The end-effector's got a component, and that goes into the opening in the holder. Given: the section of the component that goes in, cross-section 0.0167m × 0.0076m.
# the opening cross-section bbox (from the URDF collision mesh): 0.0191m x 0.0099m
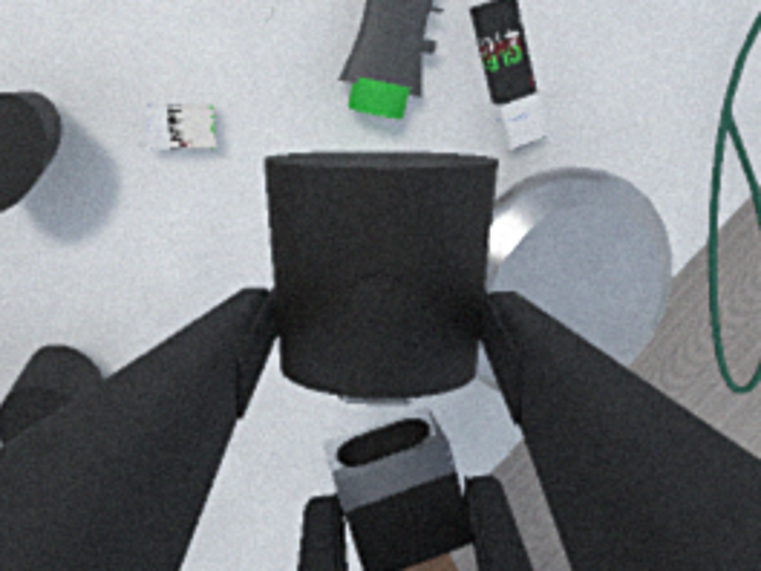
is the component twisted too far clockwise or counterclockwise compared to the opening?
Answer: clockwise
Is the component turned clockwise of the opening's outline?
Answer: Yes.
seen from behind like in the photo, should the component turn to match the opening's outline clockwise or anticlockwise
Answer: anticlockwise
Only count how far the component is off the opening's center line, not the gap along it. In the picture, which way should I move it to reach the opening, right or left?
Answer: left
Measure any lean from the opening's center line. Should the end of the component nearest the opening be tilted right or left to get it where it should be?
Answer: right
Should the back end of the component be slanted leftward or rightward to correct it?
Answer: It should be slanted leftward.
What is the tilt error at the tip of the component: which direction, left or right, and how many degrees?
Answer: Left, 16°
